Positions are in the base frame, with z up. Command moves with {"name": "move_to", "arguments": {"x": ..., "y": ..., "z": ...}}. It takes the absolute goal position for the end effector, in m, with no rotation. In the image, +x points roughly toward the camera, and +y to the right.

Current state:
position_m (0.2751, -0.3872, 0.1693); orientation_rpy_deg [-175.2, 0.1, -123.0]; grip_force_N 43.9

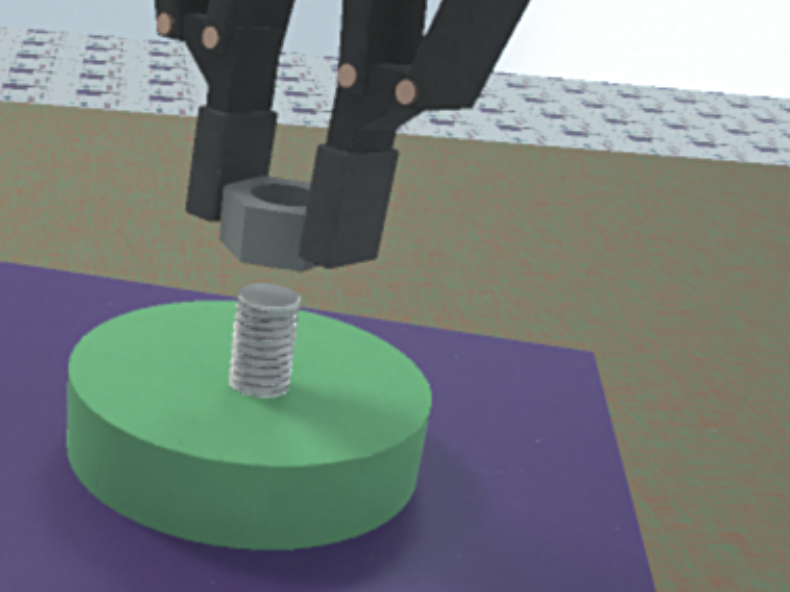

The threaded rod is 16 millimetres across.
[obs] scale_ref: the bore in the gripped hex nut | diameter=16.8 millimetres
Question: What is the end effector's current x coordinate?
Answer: 0.2751 m
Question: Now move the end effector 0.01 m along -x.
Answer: {"name": "move_to", "arguments": {"x": 0.2651, "y": -0.3872, "z": 0.1693}}
